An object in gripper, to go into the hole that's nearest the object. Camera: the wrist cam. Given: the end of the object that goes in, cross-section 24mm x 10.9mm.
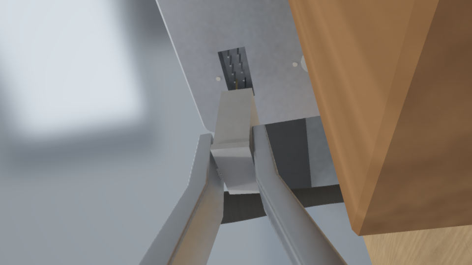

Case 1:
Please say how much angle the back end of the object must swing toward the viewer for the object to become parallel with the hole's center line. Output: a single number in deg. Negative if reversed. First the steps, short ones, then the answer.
If it were straight, the object would be seen about 37° from end-on
It's seen about 45° from end-on
Its back end leans 45 - 37 = 8° away from the viewer, so its leading end points toward the viewer
Final answer: +8

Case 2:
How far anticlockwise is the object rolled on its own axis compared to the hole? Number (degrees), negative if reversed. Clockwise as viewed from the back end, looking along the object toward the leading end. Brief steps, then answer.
Across its leading end, its midline runs from (228, 114) to (257, 112)
Matched to the hole, that would run from (229, 115) to (257, 111)
So it's rolled about 1° clockwise
Final answer: -1

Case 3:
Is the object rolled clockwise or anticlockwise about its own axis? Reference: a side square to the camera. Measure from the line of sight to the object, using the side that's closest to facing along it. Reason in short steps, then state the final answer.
Across its leading end, its midline runs from (228, 114) to (257, 112)
Square to the camera, that would run from (228, 112) to (257, 114)
So it's rolled about 14° anticlockwise
Final answer: Anticlockwise

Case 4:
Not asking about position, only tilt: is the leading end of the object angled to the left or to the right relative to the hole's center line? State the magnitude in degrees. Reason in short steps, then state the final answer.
Leading end at (242, 113)
20 mm back along its center line: (239, 155)
If it were straight, that would be at (243, 150)
The difference has a component of 3.7 px to the left
At about 3.04 px/mm, that's 3.7 / 3.04 = 1.2 mm
Its back end leans asin(1.2 / 20) = 3° that way, so its leading end points to the right
Final answer: Right, 3°

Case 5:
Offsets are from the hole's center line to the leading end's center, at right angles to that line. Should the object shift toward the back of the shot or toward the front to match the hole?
Toward the front

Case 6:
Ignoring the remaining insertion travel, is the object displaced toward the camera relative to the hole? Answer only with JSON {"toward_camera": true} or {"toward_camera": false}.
{"toward_camera": false}

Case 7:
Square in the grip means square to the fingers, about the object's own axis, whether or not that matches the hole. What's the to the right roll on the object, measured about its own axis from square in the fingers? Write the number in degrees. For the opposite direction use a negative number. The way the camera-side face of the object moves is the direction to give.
0
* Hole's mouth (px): (237, 75)
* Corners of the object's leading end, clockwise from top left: (221, 90), (251, 87), (261, 133), (235, 135)
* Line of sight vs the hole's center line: 30°
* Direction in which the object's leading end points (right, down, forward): [0.07, -0.75, 0.66]

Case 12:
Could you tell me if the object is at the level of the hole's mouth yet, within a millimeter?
No
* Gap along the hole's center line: 25.8 mm
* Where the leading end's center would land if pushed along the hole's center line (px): (242, 78)
